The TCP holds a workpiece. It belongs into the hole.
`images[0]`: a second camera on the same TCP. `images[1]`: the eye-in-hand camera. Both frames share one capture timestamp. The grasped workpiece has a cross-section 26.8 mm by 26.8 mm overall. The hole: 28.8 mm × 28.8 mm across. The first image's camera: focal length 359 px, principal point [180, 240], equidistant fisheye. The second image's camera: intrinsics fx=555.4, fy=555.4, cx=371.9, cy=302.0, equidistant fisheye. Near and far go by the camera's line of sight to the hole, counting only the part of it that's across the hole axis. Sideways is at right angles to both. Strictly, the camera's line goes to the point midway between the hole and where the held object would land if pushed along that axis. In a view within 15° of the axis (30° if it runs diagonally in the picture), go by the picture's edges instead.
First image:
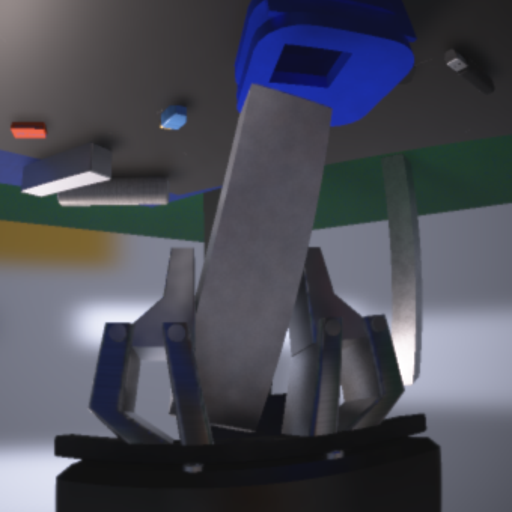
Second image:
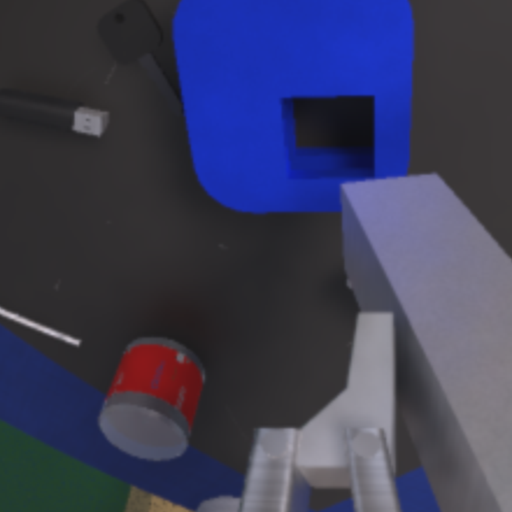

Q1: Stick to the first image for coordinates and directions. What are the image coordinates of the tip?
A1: [282, 109]
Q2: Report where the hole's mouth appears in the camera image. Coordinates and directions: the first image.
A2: [308, 67]
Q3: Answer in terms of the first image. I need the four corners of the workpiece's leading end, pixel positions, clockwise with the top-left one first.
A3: [255, 83], [328, 105], [304, 131], [243, 113]
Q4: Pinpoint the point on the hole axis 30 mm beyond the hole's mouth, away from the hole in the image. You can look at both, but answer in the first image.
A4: [319, 131]
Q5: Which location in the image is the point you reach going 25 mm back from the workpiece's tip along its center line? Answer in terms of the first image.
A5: [269, 176]
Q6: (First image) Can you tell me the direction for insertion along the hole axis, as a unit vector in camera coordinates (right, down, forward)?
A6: [0.00, -0.99, 0.13]
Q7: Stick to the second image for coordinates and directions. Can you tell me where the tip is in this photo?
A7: [388, 219]
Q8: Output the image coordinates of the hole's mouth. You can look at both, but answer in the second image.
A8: [329, 138]
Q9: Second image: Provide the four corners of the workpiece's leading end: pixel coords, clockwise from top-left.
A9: [344, 185], [430, 176], [427, 250], [347, 262]
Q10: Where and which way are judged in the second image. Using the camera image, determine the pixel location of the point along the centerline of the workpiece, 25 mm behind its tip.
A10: [415, 266]
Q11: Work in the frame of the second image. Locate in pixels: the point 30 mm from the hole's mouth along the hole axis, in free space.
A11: [321, 184]
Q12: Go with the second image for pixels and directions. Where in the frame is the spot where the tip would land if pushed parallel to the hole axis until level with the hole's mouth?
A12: [386, 173]
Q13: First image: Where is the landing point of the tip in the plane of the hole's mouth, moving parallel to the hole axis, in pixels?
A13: [274, 45]
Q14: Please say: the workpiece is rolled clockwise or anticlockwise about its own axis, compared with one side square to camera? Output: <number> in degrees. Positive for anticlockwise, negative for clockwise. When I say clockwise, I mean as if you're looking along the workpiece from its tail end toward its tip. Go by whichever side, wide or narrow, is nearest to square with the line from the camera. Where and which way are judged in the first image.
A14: -10
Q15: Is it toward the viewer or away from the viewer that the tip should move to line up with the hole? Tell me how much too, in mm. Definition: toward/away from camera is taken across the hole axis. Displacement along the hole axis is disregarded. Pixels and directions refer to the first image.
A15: 18.3 mm away
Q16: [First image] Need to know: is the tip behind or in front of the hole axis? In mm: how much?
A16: 18.3 mm in front
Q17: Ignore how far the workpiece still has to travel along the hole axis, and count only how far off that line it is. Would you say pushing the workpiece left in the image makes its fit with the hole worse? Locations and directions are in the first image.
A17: Yes
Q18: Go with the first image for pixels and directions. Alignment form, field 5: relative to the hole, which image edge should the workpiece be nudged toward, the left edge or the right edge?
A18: Right edge
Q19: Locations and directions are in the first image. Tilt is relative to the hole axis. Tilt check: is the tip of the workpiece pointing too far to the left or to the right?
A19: right
